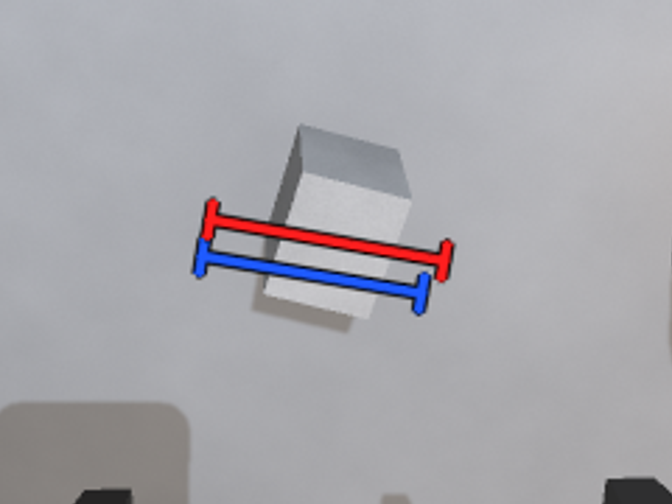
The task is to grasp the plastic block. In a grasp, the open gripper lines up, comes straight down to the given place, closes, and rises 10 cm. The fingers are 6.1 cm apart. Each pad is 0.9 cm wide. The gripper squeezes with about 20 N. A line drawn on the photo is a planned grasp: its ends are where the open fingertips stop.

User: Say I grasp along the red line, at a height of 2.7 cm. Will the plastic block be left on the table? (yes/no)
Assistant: no
